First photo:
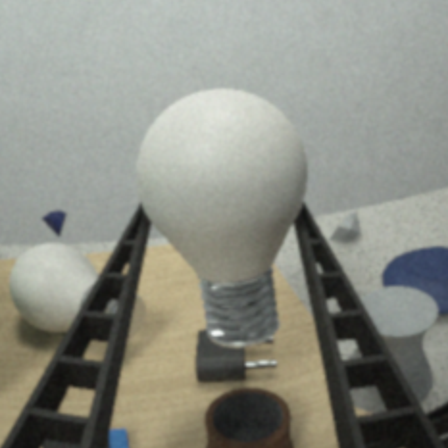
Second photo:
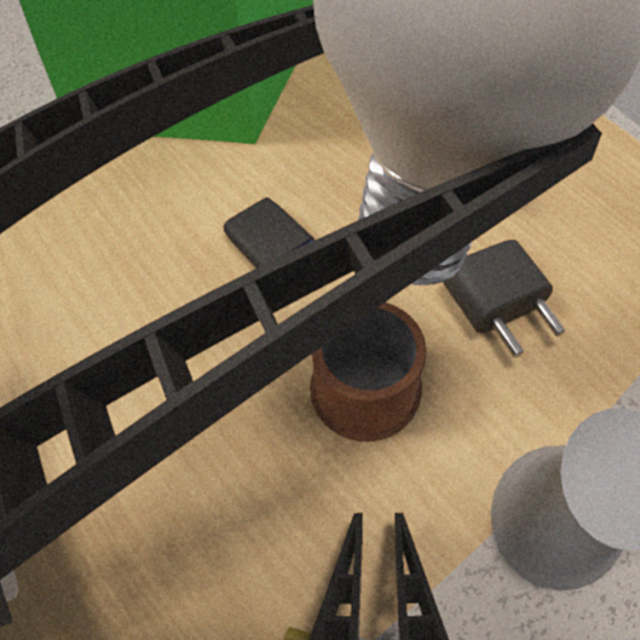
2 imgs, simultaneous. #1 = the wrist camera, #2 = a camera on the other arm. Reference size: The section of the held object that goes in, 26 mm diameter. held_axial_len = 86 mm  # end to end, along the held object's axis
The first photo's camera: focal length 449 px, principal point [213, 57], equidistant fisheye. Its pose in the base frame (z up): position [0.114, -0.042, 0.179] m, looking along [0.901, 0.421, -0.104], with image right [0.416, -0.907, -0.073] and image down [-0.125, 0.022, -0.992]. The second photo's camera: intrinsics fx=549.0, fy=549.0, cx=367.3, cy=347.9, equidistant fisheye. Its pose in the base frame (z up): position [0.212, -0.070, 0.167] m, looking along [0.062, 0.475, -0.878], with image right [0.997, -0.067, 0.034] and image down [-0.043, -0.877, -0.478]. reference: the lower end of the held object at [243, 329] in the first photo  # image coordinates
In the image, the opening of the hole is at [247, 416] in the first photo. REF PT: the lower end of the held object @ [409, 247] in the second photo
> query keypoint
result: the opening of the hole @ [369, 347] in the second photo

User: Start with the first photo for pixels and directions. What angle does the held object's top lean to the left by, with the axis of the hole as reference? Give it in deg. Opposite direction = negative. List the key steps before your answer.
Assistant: Bottom at [243, 329]
50 mm back along its center line: [225, 198]
If it were straight, that would be at [235, 207]
The difference has a component of 10.1 px to the left
At about 3.18 px/mm, that's 10.1 / 3.18 = 3.2 mm
Its top leans asin(3.2 / 50) = 4° that way, so its bottom points to the right
So: 4
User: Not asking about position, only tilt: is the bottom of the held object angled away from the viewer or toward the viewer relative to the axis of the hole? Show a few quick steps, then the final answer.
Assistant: Bottom at [243, 329]
50 mm back along its center line: [225, 198]
If it were straight, that would be at [235, 207]
The difference has a component of 11.1 px away from the viewer
At about 1.3 px/mm, that's 11.1 / 1.3 = 8.5 mm
Its top leans asin(8.5 / 50) = 10° that way, so its bottom points toward the viewer
So: Toward
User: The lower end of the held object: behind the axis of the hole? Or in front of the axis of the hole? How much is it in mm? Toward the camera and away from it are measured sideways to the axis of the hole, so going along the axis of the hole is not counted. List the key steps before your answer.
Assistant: The first photo: bottom at [243, 329], hole at [247, 416]
The second photo: bottom at [409, 247], hole at [369, 347]
Let g be the gap along the axis, d the offset away from the first photo's camera, and s the offset to the right in the first photo
s ≈ 0.3 mm
In the first photo it looks 31.9 mm out along the axis: 0.62 g + 0.79 d = 31.9
In the second photo it looks 7.5 mm across the axis (right is positive): 0.85 d + 0.52 s = 7.5
Solving: g = 40.4 mm, d = 8.6 mm
So: 8.6 mm behind
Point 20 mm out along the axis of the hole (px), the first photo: [245, 384]
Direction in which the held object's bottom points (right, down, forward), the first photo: [0.13, 0.99, -0.07]
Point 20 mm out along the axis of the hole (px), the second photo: [372, 309]
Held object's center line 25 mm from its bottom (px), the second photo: [436, 157]
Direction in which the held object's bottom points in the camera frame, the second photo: [-0.16, 0.59, 0.80]
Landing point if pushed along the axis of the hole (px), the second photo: [395, 336]
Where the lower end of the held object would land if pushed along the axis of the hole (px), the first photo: [247, 400]
